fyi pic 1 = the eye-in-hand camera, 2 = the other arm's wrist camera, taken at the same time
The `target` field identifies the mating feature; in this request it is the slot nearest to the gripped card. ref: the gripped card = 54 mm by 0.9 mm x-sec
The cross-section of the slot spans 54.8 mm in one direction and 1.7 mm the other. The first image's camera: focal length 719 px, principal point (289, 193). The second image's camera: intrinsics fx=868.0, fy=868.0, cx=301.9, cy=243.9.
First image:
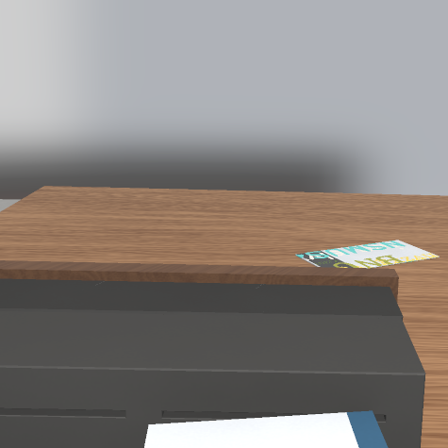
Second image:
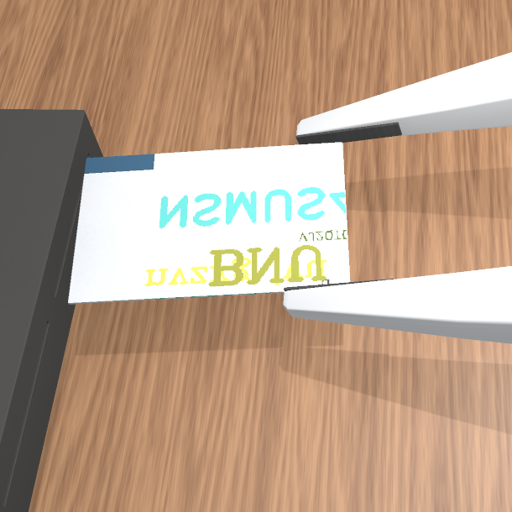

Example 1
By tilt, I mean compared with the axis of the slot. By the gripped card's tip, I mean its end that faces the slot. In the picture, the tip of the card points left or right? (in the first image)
left

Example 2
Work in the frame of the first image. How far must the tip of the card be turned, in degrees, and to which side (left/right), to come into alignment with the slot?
5 degrees, right

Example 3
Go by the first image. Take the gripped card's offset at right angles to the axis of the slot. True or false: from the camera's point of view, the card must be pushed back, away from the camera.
True

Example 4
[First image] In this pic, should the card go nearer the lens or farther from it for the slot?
Farther

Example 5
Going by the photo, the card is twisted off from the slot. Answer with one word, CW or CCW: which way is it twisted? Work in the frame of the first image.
CCW

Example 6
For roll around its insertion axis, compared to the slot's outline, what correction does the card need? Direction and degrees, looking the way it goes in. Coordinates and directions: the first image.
Clockwise 2°

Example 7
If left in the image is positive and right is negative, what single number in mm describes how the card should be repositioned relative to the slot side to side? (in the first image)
-2.9 mm

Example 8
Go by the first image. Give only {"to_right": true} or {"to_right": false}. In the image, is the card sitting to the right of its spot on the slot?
{"to_right": false}

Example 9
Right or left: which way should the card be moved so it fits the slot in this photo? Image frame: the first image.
right
